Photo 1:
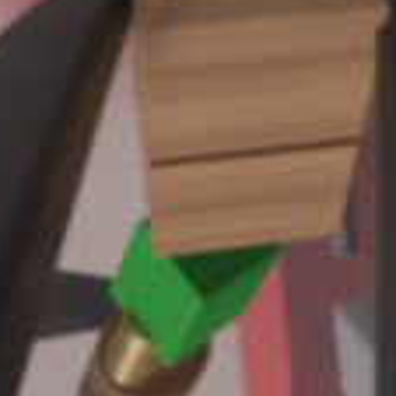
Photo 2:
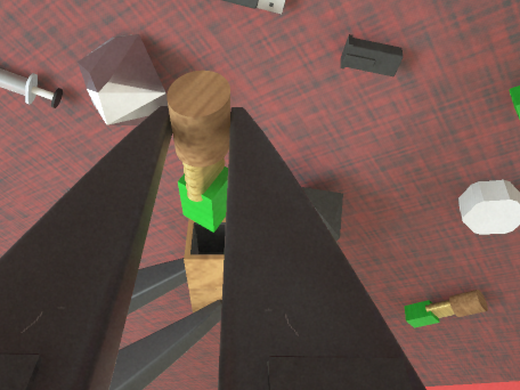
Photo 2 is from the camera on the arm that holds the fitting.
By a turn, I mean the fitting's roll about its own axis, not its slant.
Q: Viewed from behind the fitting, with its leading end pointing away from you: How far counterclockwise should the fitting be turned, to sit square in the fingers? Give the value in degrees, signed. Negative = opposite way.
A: 31.3
